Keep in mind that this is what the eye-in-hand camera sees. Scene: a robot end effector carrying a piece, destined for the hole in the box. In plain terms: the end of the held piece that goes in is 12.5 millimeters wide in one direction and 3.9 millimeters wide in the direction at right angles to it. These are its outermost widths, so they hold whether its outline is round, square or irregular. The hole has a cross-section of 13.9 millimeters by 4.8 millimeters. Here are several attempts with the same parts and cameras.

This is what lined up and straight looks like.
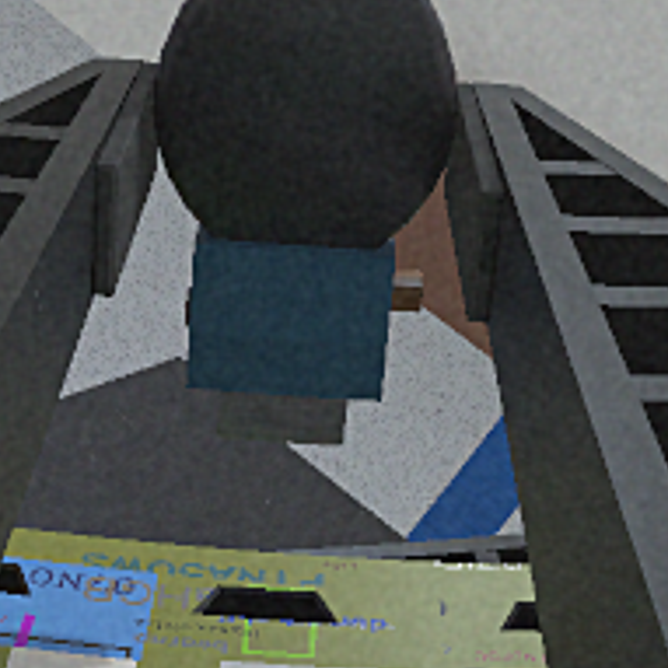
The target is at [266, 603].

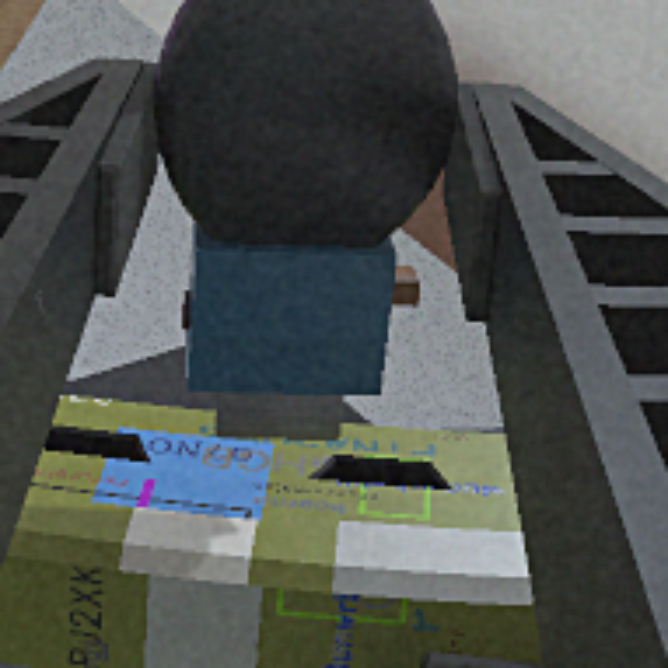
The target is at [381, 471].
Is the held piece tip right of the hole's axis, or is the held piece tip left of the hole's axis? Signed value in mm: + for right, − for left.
-11.3
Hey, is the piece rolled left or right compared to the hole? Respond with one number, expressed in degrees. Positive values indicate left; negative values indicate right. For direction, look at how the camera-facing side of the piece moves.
-9
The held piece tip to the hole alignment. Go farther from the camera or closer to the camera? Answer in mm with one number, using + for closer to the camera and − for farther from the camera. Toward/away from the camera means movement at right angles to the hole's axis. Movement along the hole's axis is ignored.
-8.9
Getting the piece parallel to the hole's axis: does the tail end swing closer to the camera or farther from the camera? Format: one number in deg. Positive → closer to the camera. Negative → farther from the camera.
-1
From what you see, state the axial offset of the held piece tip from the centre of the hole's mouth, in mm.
9.1 mm

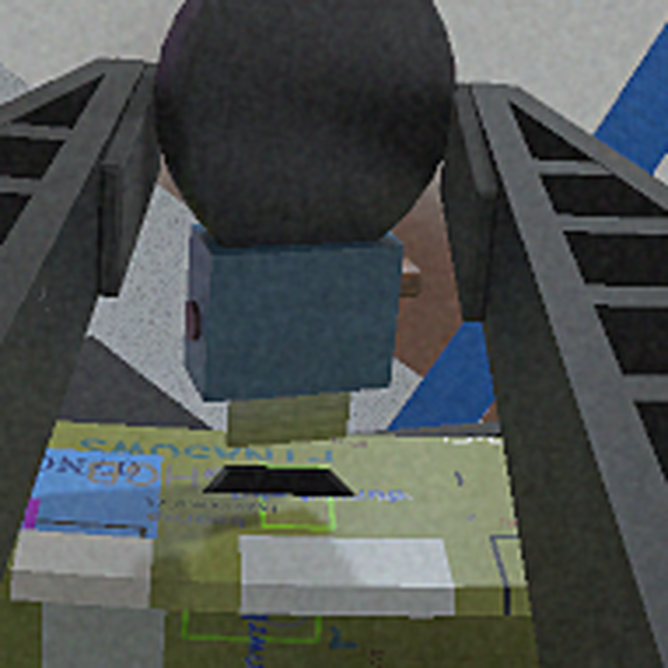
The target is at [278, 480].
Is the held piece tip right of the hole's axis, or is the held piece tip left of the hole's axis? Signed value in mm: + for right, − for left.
-0.1
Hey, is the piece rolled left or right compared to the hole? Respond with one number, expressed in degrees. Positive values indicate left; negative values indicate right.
-14
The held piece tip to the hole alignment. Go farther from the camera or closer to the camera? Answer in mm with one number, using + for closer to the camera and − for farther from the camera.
-0.4
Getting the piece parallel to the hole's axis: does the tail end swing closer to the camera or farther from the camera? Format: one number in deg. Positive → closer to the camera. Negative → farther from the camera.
0
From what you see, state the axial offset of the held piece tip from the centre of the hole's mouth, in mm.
5.6 mm

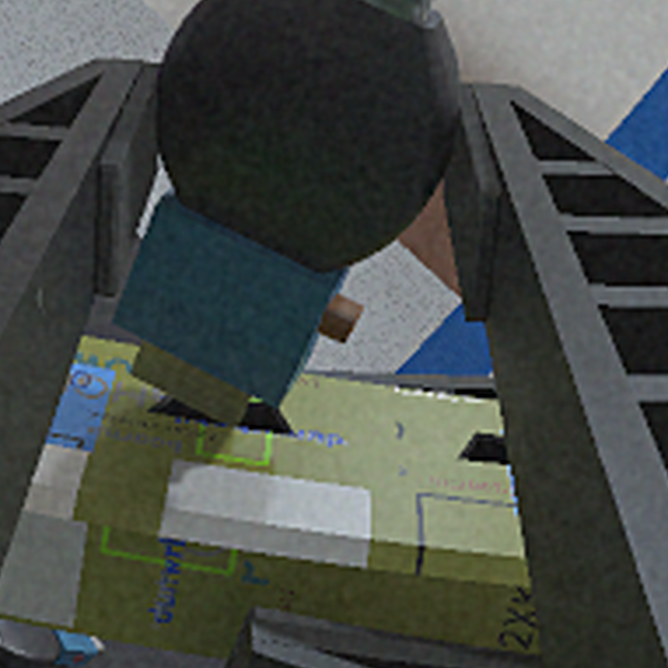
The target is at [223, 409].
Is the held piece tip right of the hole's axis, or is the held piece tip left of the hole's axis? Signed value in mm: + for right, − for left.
-3.8
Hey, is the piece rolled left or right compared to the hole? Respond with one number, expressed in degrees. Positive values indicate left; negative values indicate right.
15
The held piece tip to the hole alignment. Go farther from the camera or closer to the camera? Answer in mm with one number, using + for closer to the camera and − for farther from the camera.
-0.3
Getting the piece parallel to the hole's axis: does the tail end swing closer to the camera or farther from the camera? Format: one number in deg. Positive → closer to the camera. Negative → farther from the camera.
-6
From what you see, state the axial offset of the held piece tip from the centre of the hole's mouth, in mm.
1.5 mm

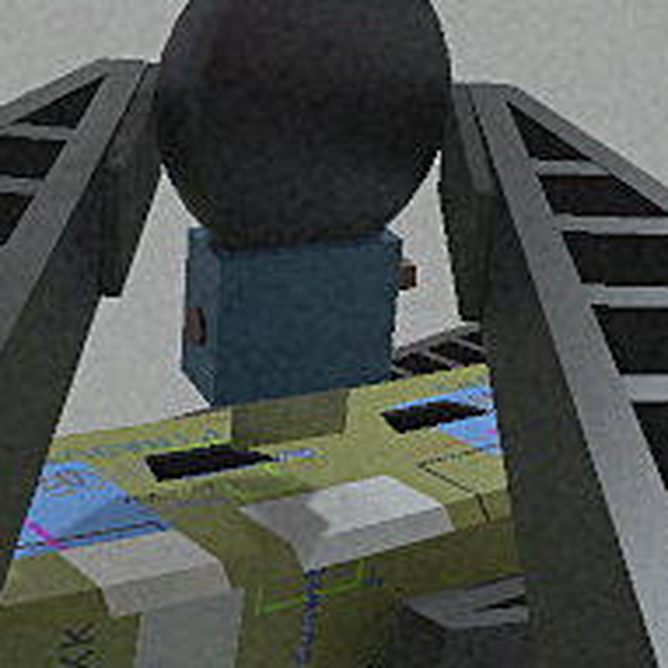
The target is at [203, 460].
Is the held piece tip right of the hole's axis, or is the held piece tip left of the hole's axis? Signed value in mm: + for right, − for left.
7.3
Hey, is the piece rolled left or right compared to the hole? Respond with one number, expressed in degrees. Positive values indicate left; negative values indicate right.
14
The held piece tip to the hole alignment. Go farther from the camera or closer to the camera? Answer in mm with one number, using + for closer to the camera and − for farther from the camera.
-0.1
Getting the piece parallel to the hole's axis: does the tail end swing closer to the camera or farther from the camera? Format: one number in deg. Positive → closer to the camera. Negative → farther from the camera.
-7
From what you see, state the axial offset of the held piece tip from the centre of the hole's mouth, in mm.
4.0 mm

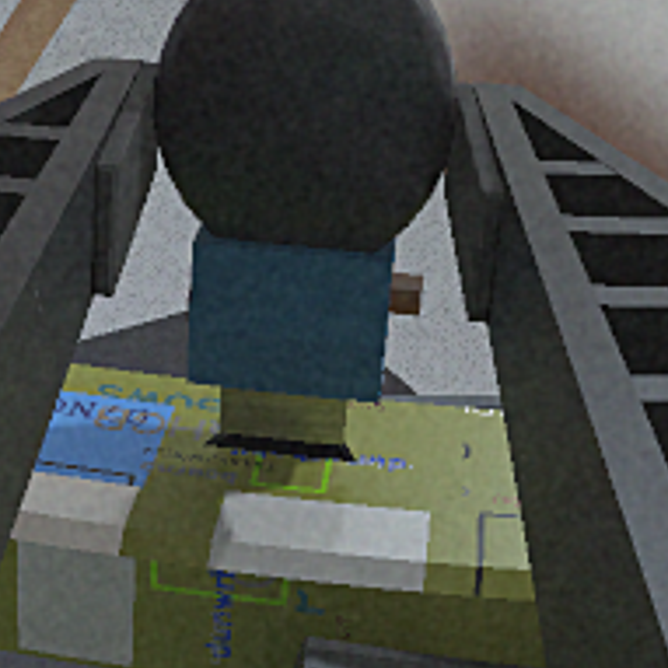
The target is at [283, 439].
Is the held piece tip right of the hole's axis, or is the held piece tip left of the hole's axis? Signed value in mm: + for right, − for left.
0.0
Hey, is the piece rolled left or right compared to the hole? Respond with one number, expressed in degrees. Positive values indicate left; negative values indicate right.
0
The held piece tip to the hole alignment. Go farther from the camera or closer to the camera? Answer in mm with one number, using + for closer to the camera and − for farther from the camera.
-0.4
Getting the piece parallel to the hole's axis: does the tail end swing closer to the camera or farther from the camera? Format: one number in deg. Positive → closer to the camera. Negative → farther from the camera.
0
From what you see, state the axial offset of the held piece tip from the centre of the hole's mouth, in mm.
1.4 mm
